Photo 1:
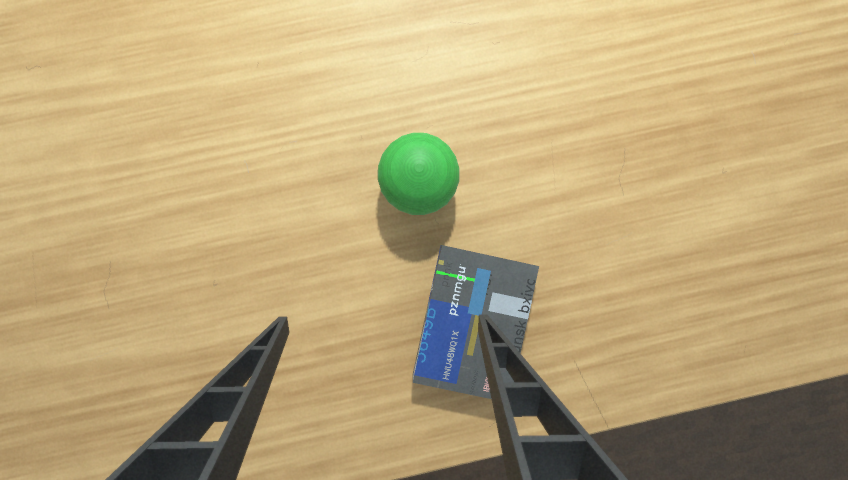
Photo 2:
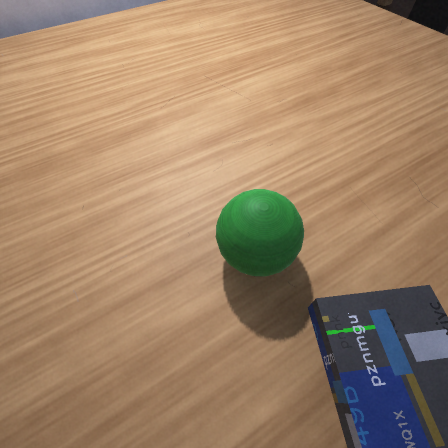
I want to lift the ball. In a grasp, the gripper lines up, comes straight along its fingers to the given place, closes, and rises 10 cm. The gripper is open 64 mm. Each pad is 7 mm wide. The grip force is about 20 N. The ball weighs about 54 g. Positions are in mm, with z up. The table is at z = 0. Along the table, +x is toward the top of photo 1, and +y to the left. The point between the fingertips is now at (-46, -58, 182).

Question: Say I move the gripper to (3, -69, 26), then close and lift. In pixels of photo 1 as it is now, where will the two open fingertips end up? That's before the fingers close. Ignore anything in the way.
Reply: (367, 210) and (460, 209)

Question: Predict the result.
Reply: A finger catches its edge, and pushes it aside.

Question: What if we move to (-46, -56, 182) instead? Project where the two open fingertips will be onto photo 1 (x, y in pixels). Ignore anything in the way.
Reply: (283, 324) and (473, 322)

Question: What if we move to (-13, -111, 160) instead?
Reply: (441, 226) and (604, 225)

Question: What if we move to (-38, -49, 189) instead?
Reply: (256, 301) and (454, 299)

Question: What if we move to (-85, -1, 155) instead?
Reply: (163, 410) and (326, 408)

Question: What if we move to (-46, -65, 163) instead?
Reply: (321, 314) and (489, 313)

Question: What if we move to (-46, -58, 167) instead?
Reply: (300, 316) and (472, 314)

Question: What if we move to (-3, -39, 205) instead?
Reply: (200, 187) and (425, 186)
